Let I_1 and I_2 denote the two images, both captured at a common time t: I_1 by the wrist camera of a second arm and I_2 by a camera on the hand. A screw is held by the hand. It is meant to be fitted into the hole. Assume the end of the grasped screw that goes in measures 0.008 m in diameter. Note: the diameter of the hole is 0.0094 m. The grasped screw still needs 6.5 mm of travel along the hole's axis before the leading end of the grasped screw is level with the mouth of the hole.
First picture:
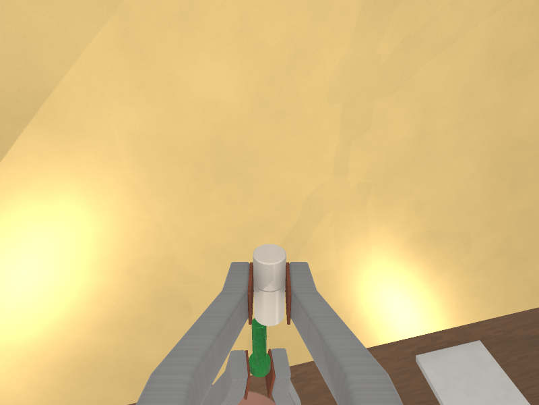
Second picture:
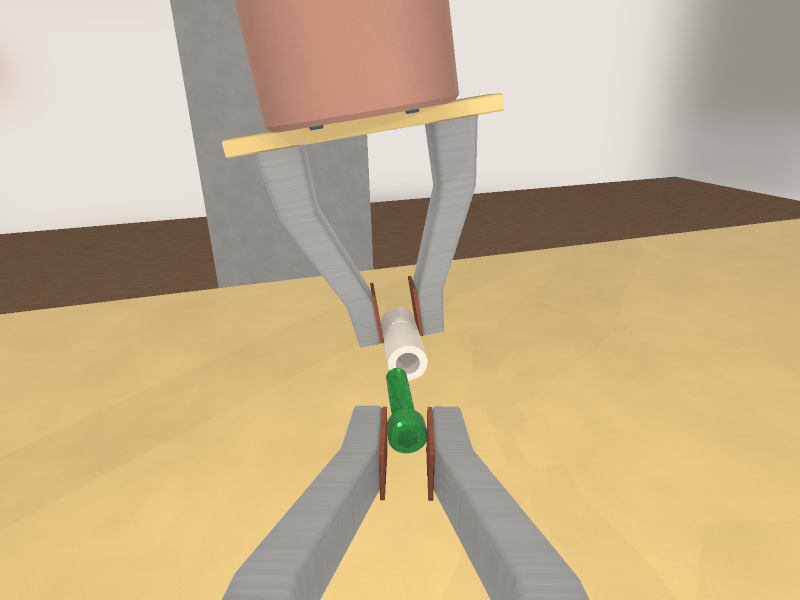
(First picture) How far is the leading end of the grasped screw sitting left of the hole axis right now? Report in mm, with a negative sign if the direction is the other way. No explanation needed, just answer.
5.3
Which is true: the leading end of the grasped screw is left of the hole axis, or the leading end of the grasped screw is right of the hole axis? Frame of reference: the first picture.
Left
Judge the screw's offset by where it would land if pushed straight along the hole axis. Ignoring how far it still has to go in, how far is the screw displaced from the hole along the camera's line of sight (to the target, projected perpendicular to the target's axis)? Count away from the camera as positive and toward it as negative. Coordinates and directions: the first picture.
+0.9 mm
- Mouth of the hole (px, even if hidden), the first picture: (269, 314)
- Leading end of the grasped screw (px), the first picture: (259, 321)
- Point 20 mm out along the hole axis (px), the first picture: (269, 340)
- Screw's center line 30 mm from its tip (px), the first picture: (259, 359)
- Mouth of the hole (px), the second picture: (407, 363)
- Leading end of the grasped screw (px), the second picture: (396, 376)
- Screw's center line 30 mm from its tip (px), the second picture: (405, 423)
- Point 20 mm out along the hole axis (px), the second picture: (414, 391)
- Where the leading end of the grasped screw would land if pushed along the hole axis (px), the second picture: (394, 367)
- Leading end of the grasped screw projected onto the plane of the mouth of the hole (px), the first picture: (258, 313)
